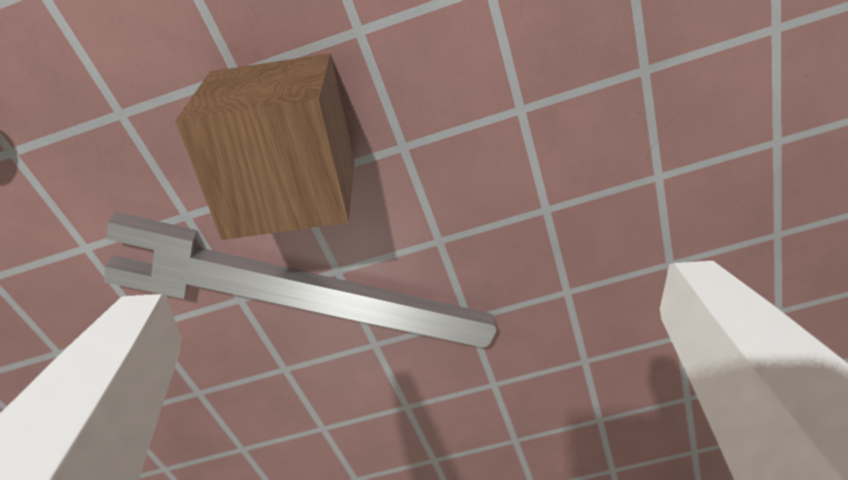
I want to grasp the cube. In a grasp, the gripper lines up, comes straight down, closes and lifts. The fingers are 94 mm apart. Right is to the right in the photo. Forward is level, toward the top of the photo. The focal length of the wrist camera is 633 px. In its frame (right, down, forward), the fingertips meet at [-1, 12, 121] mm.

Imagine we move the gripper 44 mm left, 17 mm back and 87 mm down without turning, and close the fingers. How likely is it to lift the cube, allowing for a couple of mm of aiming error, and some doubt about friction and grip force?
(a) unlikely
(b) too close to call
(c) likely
b
